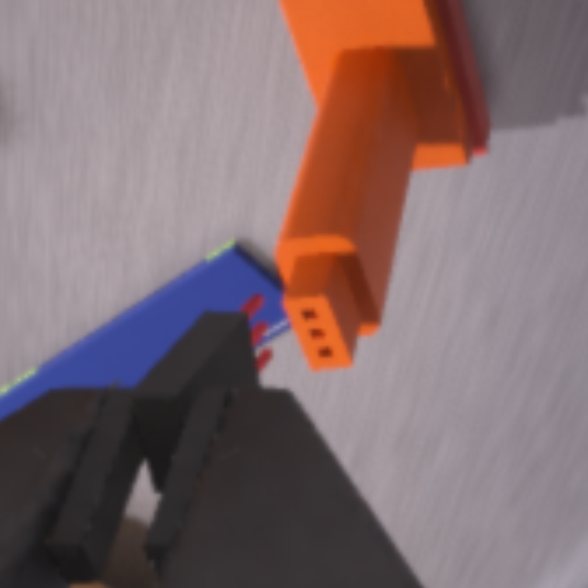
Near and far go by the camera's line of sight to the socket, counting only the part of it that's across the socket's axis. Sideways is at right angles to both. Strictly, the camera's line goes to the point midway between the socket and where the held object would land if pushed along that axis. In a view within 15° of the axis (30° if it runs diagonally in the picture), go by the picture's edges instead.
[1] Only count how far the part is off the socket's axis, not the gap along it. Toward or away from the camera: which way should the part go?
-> Away from the camera
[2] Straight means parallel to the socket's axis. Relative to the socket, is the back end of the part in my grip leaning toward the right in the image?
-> No
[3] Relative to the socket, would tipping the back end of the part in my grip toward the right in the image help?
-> Yes
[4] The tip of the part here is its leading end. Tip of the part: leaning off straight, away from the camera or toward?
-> Away
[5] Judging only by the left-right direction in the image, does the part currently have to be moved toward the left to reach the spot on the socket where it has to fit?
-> No
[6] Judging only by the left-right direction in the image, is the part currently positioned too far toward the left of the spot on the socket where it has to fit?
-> Yes
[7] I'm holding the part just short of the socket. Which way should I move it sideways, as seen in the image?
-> Right.
